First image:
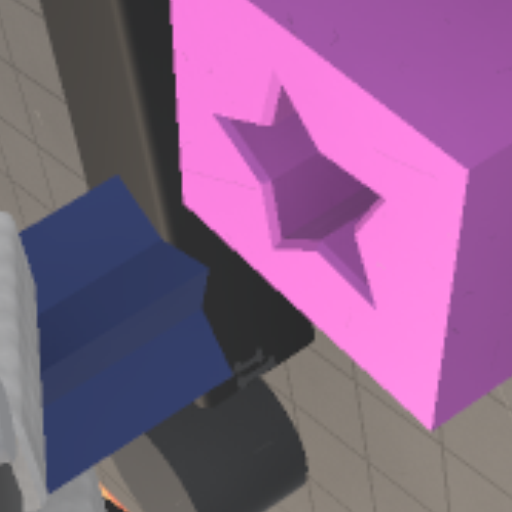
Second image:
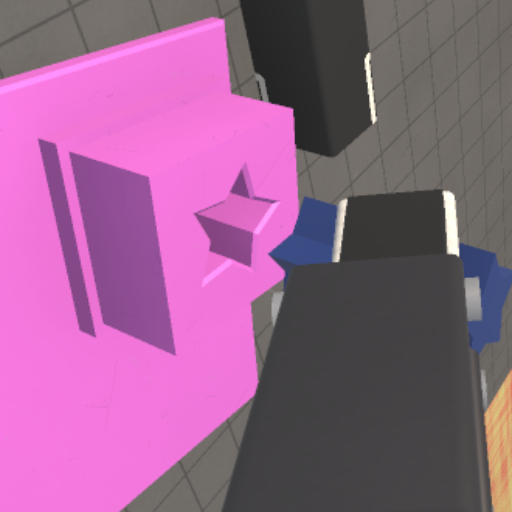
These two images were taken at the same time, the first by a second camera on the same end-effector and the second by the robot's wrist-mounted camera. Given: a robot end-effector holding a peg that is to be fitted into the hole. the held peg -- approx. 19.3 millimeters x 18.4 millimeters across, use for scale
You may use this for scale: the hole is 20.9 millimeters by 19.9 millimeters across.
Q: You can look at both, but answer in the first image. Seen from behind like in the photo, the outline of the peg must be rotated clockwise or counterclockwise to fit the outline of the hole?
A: clockwise

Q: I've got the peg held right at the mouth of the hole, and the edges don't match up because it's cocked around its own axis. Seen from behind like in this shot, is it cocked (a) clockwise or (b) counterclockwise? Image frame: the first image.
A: b
